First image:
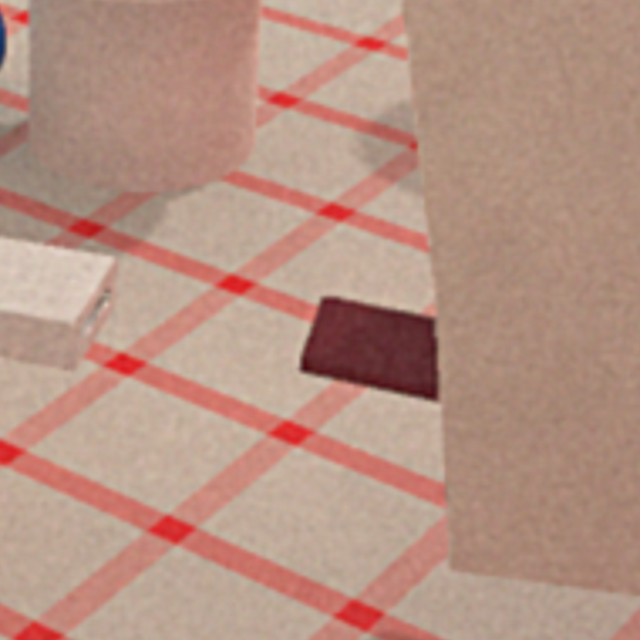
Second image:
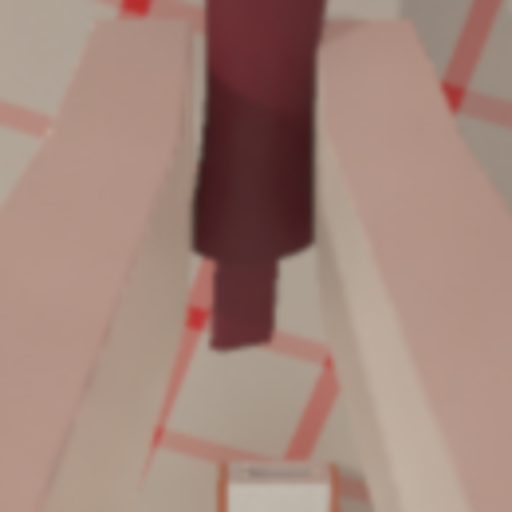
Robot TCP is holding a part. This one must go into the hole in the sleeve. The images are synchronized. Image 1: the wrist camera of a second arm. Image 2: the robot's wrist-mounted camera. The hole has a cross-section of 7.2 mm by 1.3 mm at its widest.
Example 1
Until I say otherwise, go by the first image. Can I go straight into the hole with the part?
Not yet. Tilt the part's rear end 3 degrees away from the camera, pivoting on its tip. Roll it 26 degrees clockwise, as seen from its rear end. Move the part 2 mm down in the image and 3 mm toward the camera. Then guide it straight in.
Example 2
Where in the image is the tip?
(311, 329)
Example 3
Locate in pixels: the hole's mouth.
(95, 313)
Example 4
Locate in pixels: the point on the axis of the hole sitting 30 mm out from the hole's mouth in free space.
(513, 390)
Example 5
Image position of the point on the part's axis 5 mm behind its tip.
(379, 344)
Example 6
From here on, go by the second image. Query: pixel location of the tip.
(243, 346)
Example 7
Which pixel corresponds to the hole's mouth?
(279, 472)
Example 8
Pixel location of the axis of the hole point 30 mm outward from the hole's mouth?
(281, 212)
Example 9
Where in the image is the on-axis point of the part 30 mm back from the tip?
(262, 62)
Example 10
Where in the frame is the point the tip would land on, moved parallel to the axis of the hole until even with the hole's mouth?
(244, 470)
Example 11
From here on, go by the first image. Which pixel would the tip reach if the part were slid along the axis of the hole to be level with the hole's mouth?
(110, 293)
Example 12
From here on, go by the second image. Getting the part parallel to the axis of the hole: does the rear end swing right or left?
left
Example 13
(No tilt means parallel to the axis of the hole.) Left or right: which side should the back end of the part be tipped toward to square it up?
Left
